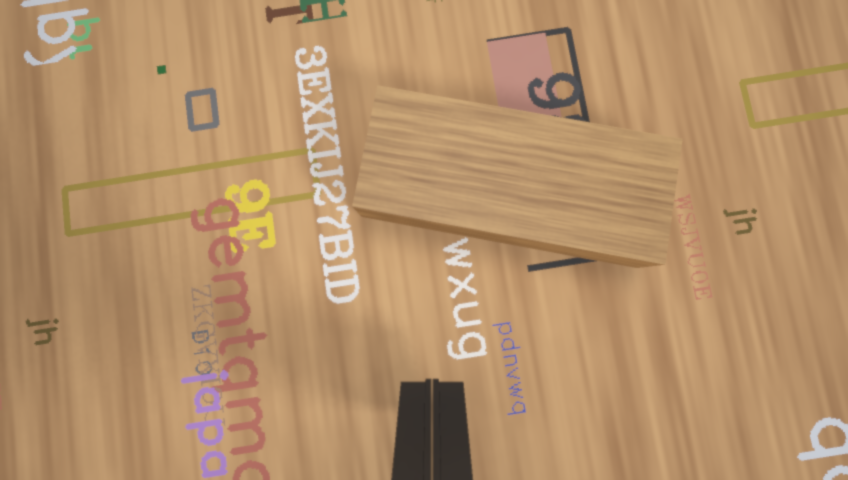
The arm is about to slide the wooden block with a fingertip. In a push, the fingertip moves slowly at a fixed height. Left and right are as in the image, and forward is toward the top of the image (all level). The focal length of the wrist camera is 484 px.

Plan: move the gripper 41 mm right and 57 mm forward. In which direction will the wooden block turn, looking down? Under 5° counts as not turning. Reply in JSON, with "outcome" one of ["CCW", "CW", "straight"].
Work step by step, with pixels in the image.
The push goes from (432, 407) to (627, 126).
In the image, it goes mostly up.
The center of mass is at (512, 180).
The push's line passes right of the center of mass.
Pushing up, right of the center of mass, turns it counterclockwise.
Answer: {"outcome": "CCW"}
